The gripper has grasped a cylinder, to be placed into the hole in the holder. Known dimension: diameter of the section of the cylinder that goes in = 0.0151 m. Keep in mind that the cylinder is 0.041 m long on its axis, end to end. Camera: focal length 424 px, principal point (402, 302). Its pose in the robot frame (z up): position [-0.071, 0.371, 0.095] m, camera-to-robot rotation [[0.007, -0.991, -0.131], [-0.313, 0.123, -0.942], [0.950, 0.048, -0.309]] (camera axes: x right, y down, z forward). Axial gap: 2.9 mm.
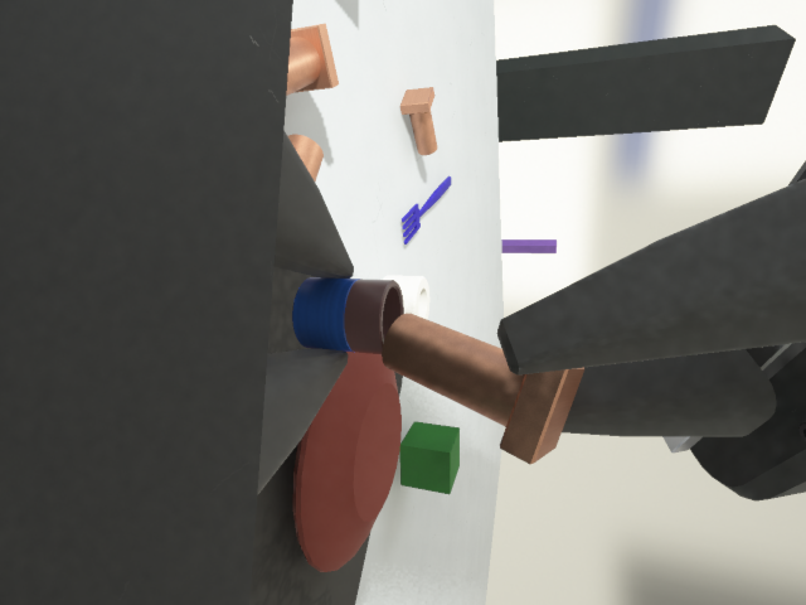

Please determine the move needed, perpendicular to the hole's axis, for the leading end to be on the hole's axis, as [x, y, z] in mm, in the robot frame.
[5.4, -2.6, 0.0]
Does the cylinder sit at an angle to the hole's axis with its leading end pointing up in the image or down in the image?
Up
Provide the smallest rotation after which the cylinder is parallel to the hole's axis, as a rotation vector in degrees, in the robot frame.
[18, 13, 0]
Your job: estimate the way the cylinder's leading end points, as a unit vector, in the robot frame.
[0.22, -0.29, -0.93]
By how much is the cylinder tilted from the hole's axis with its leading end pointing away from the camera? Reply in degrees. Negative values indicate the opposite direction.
16
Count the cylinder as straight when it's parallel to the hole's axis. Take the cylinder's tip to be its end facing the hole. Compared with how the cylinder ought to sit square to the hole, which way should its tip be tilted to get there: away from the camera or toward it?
Toward it
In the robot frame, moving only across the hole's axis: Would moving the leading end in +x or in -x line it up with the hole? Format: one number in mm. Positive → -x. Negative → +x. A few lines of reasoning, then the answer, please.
Move down in the image ≈ -5.9 mm, along [-0.98, 0.20, 0.00]
Move away from the camera ≈ 1.5 mm, along [-0.20, -0.98, -0.02]
x: -5.9 × -0.98 + 1.5 × -0.2 = 5.5 mm
=> -5.5
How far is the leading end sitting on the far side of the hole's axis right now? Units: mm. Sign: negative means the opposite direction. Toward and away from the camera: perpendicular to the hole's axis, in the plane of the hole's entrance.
-1.5
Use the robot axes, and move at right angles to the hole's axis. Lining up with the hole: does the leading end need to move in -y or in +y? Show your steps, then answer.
Move down in the image ≈ -5.9 mm, along [-0.98, 0.20, 0.00]
Move away from the camera ≈ 1.5 mm, along [-0.20, -0.98, -0.02]
y: -5.9 × 0.2 + 1.5 × -0.98 = -2.7 mm
=> -y
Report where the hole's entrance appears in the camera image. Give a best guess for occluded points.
(393, 317)
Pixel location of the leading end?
(401, 341)
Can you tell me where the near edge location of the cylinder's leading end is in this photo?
(384, 338)
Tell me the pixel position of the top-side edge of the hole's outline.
(395, 287)
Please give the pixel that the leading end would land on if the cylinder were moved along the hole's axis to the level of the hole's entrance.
(390, 340)
